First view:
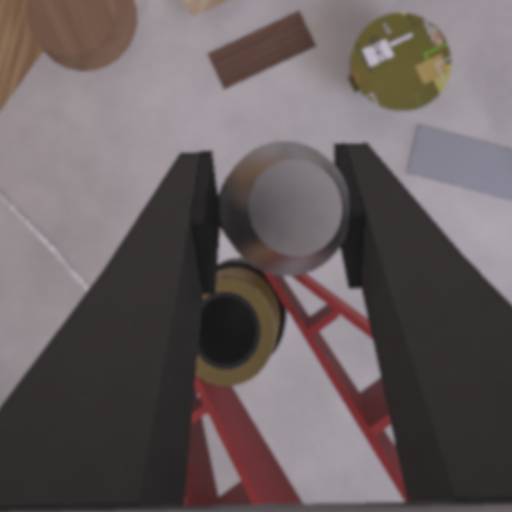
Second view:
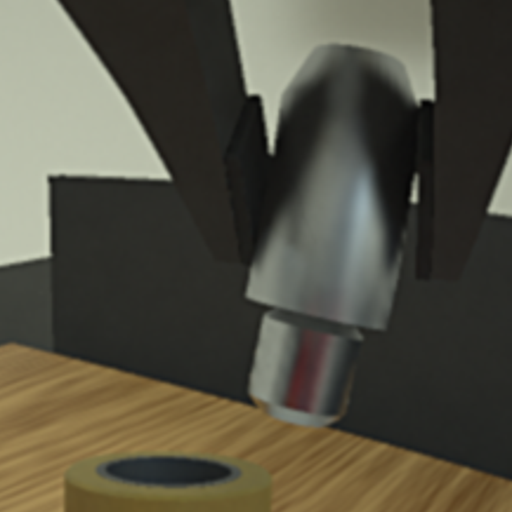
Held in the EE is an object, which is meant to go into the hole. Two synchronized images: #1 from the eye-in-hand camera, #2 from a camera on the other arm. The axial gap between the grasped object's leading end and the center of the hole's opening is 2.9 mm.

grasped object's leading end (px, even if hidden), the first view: [256, 206]
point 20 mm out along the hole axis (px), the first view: [207, 356]

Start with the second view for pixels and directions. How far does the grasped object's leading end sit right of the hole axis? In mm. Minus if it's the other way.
14
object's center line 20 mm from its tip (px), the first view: [268, 206]
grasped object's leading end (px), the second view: [292, 416]

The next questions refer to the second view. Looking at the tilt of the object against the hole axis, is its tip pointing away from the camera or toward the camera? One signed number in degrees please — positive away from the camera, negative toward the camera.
4
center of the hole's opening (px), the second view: [168, 470]

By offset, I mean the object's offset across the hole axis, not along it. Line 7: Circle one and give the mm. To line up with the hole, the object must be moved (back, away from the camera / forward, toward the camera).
Forward, toward the camera, 23 mm

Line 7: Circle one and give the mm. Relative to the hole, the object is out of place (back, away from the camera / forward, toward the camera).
Back, away from the camera, 23 mm

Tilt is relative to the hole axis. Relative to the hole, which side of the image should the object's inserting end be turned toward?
Right

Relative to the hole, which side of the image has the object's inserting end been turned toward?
Left
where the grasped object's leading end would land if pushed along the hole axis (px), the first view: [257, 206]
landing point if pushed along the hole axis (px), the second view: [292, 437]
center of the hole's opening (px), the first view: [225, 329]
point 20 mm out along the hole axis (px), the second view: [170, 279]

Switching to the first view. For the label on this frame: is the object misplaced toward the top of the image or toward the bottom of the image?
Top

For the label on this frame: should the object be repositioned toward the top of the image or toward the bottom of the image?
Bottom
